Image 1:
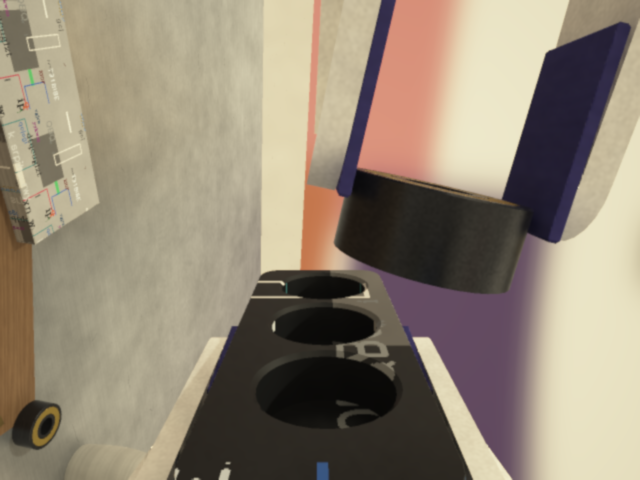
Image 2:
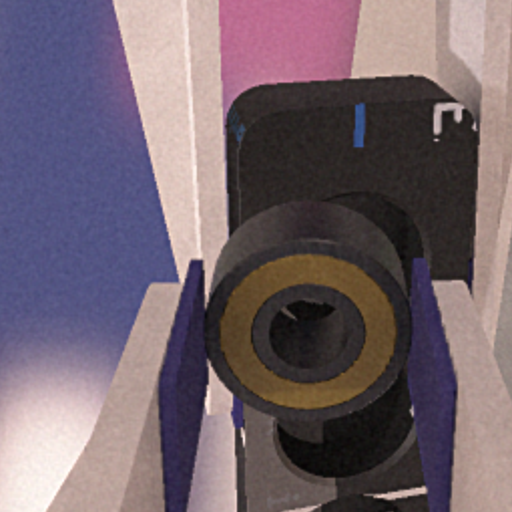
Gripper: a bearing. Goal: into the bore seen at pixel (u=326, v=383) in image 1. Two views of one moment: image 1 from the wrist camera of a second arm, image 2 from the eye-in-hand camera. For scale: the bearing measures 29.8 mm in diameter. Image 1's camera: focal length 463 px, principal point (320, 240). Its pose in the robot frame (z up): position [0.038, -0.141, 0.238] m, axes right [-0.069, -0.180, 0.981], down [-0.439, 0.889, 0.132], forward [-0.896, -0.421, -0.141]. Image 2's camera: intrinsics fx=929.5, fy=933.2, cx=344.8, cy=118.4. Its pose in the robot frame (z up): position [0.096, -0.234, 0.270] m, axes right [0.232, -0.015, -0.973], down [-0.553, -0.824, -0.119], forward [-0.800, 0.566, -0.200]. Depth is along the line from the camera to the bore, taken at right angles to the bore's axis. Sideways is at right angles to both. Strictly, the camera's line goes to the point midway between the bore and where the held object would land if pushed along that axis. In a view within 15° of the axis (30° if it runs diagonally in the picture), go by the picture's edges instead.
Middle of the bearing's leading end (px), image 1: (418, 261)
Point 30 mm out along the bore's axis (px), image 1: (326, 246)
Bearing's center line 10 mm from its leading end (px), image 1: (434, 204)
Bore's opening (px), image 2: (352, 268)
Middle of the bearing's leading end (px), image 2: (308, 289)
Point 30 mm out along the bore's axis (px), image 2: (399, 353)
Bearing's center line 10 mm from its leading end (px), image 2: (308, 323)
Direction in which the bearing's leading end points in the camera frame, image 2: [-0.04, -0.33, 0.94]
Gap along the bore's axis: 30.7 mm
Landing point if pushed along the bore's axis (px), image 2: (272, 208)
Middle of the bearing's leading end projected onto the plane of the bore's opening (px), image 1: (411, 422)

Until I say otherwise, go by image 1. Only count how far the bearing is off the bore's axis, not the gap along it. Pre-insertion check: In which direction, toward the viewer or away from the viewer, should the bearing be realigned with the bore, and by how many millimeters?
Away from the viewer, 12.5 mm

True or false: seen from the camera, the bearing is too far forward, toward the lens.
True

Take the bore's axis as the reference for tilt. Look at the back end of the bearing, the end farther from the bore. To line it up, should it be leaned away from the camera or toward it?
Toward it

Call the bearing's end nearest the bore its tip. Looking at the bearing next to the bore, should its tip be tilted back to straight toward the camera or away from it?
Its tip should be tilted back away from the camera.

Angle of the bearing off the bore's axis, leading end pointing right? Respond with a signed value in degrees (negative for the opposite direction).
-12

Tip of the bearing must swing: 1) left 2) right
2

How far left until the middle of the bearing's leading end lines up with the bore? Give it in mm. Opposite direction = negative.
17.0

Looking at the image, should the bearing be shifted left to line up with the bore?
Yes

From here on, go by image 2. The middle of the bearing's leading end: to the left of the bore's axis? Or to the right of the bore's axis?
Left
